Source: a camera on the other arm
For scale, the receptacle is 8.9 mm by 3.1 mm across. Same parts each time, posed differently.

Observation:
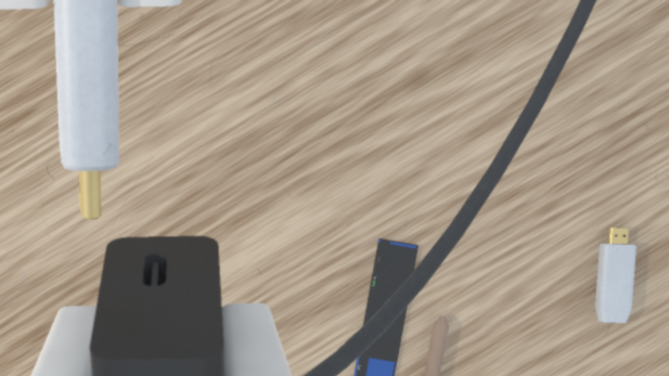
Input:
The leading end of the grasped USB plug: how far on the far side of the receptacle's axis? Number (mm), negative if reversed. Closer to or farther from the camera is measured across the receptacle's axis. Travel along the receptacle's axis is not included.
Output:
0

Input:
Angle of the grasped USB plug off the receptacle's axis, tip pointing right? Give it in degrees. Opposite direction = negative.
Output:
-3

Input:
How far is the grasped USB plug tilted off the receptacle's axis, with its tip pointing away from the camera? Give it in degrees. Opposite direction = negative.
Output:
-7

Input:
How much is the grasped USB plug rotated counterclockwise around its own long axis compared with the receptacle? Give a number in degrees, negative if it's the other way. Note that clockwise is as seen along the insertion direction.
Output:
9

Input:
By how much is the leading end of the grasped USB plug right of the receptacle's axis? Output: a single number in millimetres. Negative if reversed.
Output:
-8
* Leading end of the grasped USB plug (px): (90, 209)
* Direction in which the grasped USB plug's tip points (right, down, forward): [-0.02, 0.92, 0.40]

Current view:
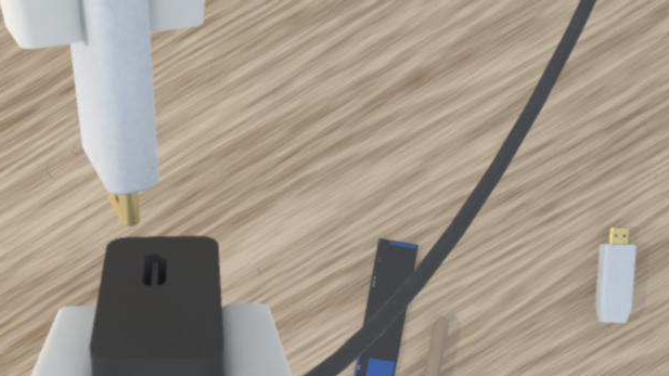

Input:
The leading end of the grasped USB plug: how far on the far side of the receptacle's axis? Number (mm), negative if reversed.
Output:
4

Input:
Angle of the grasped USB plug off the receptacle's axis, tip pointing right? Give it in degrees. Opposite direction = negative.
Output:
1

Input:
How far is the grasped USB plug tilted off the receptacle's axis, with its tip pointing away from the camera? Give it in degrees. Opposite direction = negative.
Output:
10

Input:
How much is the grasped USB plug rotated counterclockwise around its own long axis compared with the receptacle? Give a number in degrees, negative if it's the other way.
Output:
20

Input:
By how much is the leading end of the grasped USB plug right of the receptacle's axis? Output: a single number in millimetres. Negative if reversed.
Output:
-4
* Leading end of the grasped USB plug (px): (124, 209)
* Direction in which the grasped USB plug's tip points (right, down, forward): [0.03, 0.76, 0.65]

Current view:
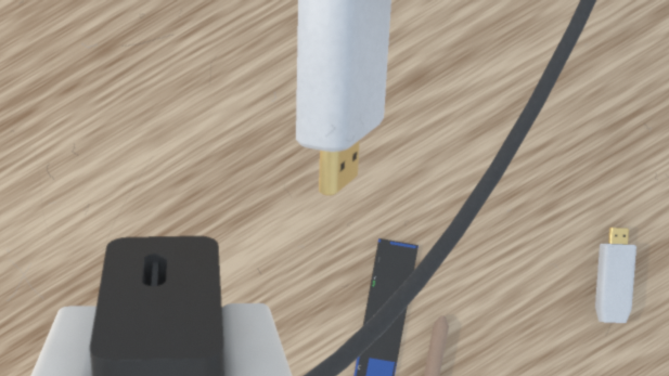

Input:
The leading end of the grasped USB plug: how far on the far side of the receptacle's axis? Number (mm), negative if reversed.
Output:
3

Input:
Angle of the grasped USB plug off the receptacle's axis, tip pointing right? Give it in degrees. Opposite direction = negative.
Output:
1

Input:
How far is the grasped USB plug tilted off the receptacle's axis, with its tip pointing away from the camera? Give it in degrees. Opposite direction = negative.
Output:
-1

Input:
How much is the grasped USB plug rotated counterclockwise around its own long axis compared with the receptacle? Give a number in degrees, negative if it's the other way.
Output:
-32

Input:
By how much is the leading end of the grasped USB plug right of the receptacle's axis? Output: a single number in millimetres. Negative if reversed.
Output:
24
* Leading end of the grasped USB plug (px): (338, 184)
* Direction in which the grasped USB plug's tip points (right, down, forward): [0.04, 0.87, 0.49]

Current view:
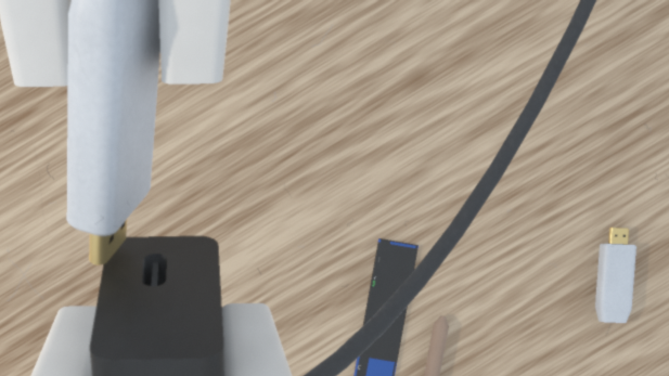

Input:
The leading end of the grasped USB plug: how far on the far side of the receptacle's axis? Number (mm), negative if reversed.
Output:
4

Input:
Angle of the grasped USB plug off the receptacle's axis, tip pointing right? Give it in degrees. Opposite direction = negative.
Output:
-5

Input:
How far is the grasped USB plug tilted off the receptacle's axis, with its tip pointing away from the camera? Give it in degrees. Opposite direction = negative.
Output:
9

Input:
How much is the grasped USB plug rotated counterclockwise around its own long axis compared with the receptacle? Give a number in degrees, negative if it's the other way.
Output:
-21

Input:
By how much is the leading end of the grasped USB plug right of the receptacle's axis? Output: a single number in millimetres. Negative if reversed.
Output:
-6
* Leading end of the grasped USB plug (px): (107, 249)
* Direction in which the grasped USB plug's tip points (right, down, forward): [-0.09, 0.78, 0.62]

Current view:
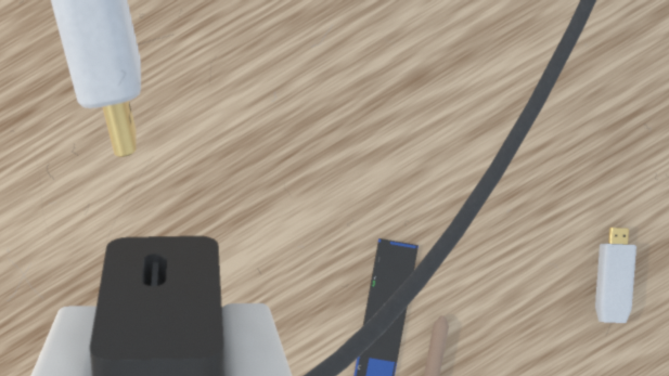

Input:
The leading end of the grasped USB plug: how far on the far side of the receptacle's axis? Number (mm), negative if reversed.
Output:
-8

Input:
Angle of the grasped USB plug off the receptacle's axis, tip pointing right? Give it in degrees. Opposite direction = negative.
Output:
10

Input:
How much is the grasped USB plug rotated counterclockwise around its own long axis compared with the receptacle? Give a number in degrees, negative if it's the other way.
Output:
3

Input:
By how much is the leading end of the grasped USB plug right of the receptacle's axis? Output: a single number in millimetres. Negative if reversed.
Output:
-3
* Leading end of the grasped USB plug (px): (125, 143)
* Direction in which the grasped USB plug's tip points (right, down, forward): [0.19, 0.84, 0.50]

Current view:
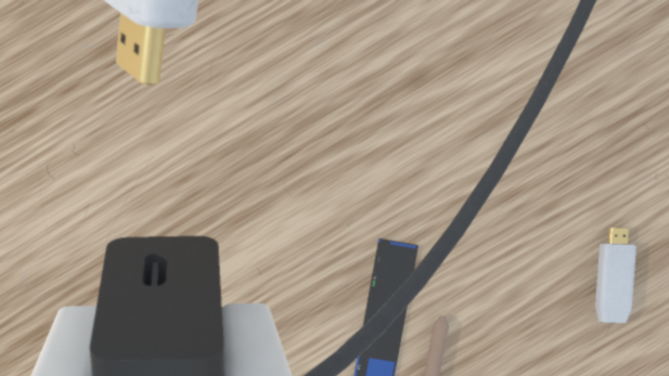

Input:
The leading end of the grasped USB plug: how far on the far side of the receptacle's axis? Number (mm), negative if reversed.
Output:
-7

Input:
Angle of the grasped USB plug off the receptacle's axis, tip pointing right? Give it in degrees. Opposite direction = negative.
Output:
-9

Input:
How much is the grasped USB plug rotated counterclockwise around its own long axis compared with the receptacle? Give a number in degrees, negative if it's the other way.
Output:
27

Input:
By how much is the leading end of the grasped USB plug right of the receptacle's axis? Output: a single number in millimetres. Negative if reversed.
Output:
-1
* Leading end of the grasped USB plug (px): (137, 73)
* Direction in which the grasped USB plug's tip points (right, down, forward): [-0.13, 0.86, 0.50]

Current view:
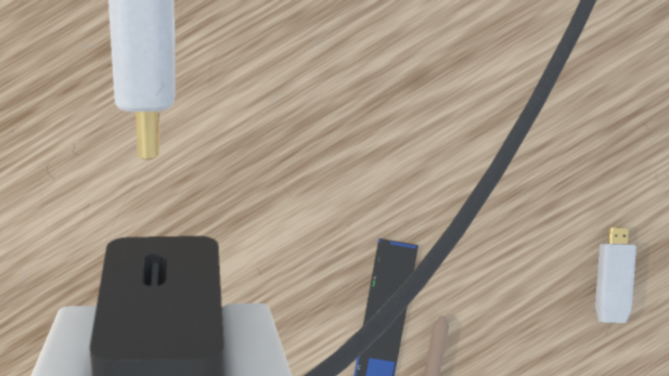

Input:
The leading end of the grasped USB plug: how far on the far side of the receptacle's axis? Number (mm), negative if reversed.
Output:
0

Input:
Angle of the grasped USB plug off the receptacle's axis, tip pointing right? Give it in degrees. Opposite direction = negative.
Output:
0

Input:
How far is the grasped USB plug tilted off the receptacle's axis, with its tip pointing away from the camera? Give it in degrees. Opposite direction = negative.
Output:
0

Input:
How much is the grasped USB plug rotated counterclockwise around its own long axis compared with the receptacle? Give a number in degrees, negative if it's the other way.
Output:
0

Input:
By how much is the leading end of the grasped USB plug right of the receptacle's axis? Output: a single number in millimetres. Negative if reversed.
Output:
0
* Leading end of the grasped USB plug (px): (149, 147)
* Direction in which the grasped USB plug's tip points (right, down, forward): [0.02, 0.86, 0.50]

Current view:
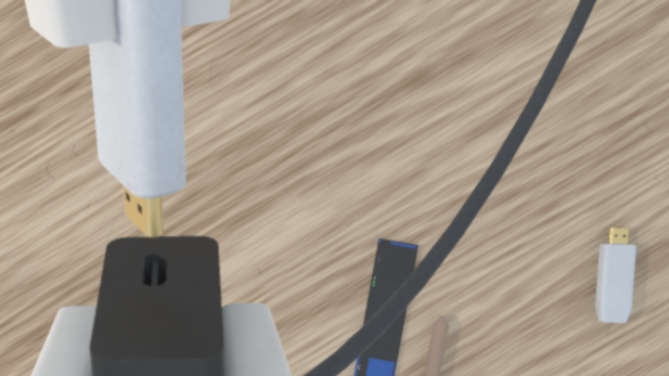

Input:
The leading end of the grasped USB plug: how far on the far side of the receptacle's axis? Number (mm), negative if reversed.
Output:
-1

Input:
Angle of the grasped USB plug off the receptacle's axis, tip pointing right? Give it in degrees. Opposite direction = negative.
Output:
0

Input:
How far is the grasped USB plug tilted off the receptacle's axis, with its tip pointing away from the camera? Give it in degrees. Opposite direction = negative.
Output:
2

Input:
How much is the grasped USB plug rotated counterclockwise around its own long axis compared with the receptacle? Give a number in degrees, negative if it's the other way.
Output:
27

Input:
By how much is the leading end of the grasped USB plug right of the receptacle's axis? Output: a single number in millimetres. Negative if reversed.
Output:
-1
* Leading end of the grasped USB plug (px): (144, 224)
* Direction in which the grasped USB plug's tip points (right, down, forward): [0.02, 0.84, 0.54]
